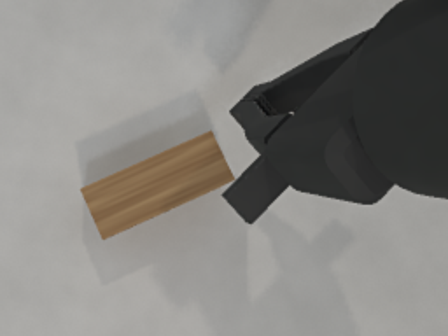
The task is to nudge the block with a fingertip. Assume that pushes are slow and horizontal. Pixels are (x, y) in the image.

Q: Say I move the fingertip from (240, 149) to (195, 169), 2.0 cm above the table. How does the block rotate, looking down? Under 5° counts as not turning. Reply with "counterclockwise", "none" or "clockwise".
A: none
